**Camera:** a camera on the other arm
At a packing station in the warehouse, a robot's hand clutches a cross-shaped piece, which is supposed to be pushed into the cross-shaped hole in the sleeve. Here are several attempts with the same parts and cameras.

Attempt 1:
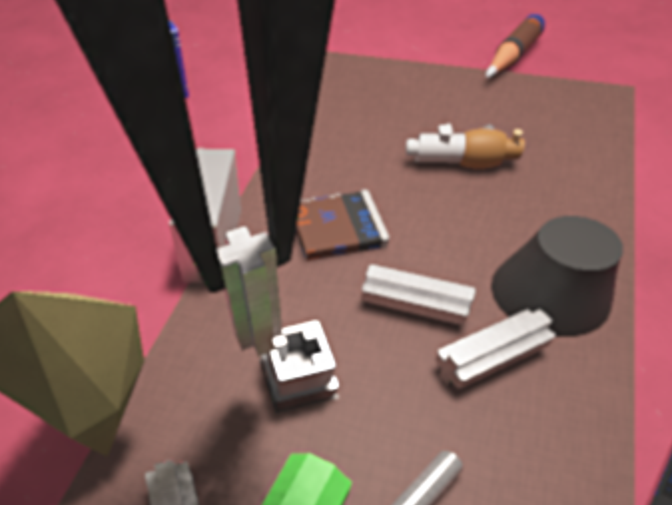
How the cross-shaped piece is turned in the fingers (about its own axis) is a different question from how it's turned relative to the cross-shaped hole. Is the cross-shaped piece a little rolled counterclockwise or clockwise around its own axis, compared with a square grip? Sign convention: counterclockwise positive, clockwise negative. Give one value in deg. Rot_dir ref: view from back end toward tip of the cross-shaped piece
-3.8
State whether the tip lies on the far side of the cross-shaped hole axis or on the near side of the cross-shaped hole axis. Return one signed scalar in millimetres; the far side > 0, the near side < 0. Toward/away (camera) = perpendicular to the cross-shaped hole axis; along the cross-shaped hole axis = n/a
-4
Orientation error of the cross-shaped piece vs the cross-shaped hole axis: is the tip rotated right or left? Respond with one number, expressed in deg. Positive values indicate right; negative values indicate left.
3.0
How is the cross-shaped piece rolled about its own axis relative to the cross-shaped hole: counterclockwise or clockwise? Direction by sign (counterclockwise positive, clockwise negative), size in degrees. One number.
5.7
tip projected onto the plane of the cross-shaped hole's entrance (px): x=260, y=357
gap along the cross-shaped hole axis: 17 mm

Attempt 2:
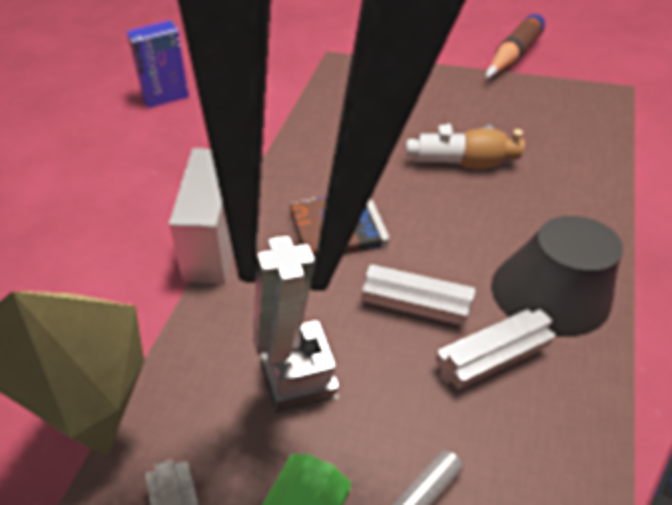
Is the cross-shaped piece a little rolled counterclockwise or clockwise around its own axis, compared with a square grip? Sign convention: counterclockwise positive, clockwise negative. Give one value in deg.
21.1
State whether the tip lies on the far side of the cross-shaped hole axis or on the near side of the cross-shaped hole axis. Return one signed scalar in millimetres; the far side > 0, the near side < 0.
-4
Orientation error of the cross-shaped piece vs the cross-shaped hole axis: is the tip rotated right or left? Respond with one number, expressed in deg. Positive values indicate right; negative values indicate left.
-4.3
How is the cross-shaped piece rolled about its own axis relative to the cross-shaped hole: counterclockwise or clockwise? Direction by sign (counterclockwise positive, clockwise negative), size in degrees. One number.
-0.3
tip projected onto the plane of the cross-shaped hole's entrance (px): x=275, y=357
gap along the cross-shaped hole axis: 10 mm

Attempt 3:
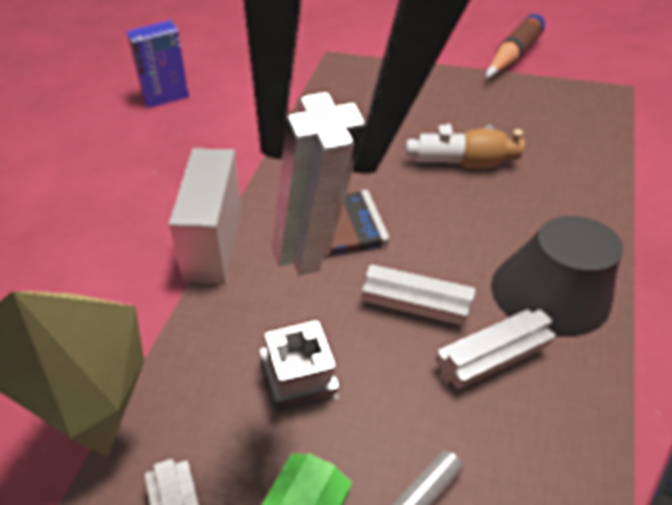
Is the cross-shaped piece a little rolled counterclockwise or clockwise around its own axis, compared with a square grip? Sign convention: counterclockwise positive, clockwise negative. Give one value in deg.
27.7
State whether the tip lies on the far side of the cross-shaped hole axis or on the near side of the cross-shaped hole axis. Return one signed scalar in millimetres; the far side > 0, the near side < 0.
1
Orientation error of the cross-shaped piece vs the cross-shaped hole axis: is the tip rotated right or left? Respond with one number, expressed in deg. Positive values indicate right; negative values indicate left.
-5.5
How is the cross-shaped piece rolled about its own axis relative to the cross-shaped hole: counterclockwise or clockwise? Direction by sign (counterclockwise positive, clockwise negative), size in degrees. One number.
3.2
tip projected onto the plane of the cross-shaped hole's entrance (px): x=295, y=347
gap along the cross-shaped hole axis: 60 mm

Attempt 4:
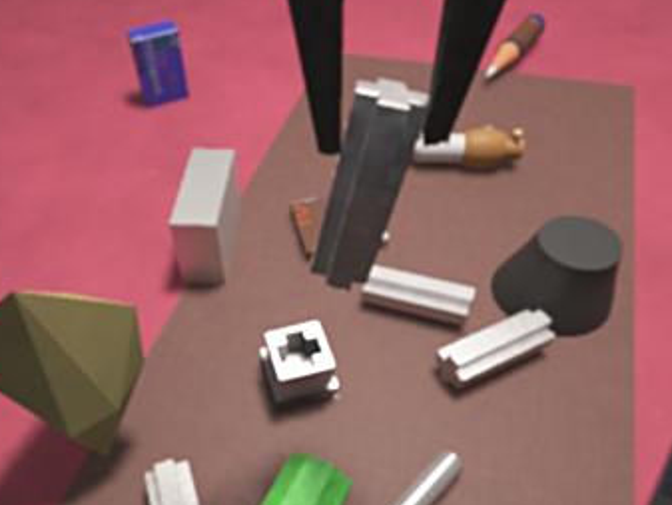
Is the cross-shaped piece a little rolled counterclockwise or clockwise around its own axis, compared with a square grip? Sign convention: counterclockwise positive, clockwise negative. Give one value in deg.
-5.2
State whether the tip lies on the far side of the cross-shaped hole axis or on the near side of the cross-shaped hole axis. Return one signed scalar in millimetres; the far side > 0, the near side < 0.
-12
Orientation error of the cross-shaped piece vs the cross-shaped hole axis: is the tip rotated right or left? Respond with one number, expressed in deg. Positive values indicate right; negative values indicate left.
-8.2
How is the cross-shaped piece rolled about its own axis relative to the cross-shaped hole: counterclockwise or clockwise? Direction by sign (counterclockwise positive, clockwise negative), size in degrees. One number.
-23.7
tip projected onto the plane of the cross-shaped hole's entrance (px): x=323, y=375
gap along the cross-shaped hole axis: 67 mm

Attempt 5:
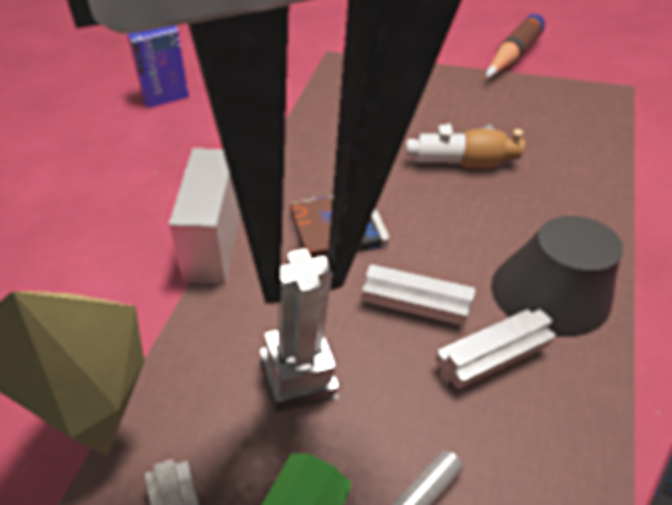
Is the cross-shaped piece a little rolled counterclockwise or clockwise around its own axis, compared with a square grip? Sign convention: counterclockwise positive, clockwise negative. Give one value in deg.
0.0
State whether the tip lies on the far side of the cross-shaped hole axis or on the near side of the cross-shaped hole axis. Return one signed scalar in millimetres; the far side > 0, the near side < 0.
0
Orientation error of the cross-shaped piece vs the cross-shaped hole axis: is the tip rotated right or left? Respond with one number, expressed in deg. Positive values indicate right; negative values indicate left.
0.0
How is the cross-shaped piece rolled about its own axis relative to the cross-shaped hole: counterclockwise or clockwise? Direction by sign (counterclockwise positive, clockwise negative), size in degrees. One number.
0.0
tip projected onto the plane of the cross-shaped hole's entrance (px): x=299, y=349
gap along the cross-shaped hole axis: 0 mm

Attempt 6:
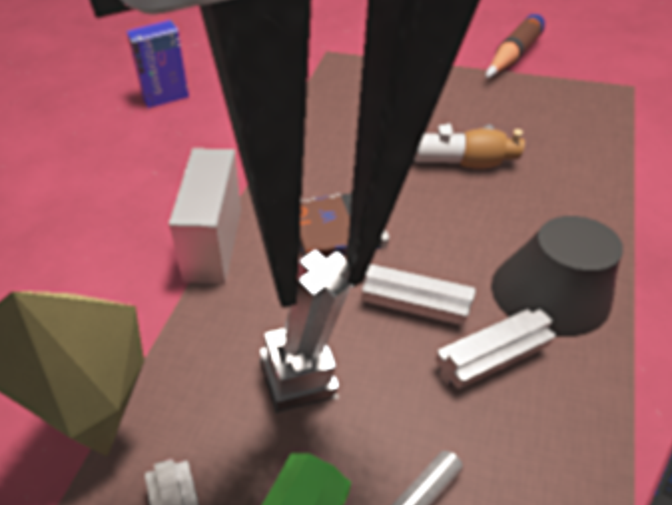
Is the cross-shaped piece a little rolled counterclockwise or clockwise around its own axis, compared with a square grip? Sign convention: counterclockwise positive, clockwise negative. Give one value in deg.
21.8
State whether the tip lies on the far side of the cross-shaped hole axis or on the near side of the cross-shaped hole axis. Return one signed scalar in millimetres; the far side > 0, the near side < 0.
1
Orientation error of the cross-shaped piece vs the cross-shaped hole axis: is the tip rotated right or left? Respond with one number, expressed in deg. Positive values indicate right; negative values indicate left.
-6.1
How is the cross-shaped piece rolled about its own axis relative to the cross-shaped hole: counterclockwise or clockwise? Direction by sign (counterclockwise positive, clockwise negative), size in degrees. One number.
26.2
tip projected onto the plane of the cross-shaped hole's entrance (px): x=303, y=347
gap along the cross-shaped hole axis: 5 mm
